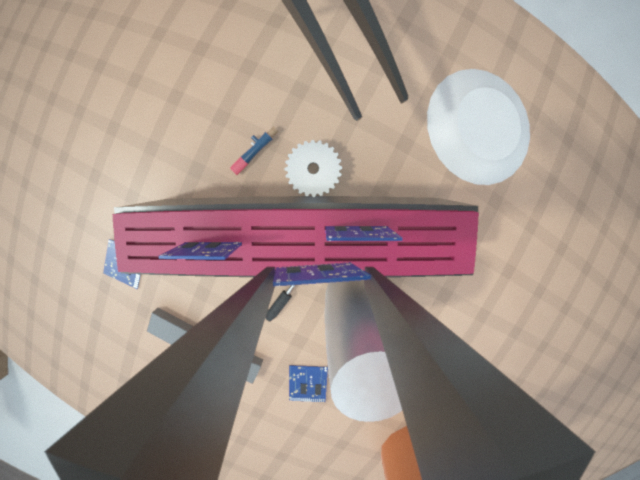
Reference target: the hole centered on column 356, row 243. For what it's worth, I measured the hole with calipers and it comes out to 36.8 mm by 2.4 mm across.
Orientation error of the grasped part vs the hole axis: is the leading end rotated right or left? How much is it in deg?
left, 6°
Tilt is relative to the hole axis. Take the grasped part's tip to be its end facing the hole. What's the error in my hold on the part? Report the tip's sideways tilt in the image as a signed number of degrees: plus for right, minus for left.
-6°
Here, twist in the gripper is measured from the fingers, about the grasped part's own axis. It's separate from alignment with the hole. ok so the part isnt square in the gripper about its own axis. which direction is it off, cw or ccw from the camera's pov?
ccw
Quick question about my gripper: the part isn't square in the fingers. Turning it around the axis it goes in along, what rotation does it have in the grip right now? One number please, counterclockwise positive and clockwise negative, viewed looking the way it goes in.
3°
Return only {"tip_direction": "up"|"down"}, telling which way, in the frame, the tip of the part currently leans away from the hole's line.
{"tip_direction": "down"}
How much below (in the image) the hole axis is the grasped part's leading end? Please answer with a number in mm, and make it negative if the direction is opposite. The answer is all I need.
4.8
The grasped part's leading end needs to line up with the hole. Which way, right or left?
right
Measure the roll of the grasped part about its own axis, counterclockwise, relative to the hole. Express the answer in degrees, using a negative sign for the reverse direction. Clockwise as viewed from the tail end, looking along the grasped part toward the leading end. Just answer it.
3
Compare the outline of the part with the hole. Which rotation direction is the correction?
Clockwise
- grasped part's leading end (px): [313, 266]
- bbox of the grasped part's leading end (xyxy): [276, 262, 350, 270]
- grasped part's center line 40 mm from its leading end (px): [322, 280]
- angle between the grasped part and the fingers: 9°
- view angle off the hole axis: 13°
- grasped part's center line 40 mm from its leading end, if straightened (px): [311, 293]
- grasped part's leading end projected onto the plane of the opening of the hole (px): [314, 252]
